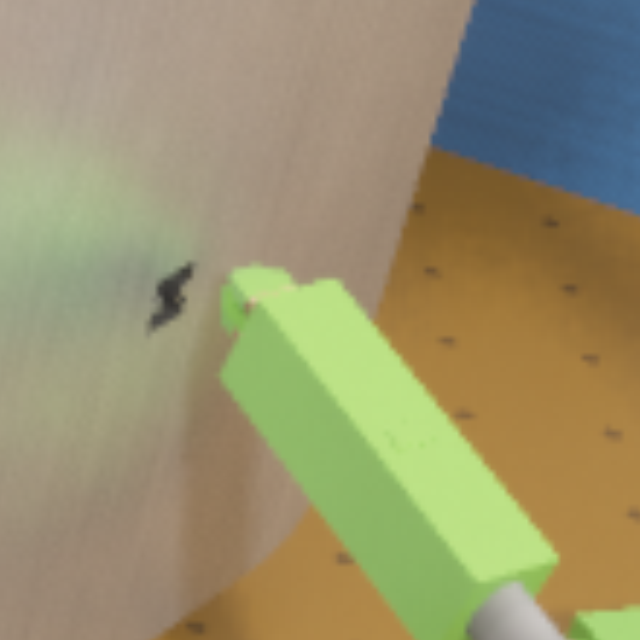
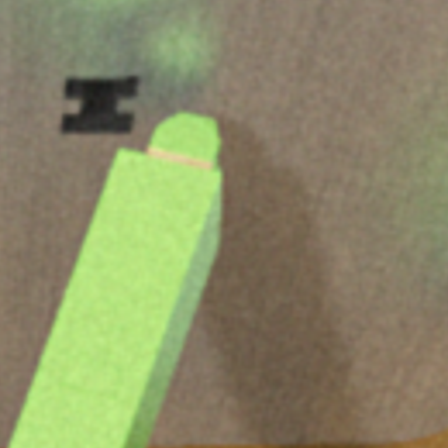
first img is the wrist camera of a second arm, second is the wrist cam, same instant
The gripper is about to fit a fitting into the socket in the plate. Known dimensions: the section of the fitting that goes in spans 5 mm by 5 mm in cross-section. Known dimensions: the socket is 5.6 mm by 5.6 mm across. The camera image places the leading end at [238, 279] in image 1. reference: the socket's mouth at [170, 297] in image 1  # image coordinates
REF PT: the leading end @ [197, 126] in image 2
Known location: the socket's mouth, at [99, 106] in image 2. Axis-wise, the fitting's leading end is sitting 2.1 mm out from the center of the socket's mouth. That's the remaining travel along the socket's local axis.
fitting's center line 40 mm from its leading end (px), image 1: [495, 612]
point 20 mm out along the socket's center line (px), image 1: [371, 391]
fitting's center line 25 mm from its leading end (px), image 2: [92, 414]
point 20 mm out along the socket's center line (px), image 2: [110, 311]
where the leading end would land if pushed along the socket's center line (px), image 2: [195, 106]
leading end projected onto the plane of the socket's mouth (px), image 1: [218, 269]
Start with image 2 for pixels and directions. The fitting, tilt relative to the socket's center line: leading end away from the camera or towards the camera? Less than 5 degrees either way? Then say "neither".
towards
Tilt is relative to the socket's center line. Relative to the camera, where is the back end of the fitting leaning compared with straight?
Away from the camera
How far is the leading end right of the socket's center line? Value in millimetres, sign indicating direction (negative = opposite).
7.6
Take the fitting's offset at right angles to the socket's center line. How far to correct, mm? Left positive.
7.6 mm
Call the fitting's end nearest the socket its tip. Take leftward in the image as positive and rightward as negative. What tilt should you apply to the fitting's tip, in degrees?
23°
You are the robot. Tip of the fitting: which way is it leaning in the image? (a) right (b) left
a
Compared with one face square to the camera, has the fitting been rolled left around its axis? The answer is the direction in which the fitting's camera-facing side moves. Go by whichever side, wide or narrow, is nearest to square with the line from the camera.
yes
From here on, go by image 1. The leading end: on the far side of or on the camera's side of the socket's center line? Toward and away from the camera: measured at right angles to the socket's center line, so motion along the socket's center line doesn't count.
far side
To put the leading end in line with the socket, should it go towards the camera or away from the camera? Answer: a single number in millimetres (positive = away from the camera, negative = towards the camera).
-6.6
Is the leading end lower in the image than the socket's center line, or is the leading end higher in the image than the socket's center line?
higher
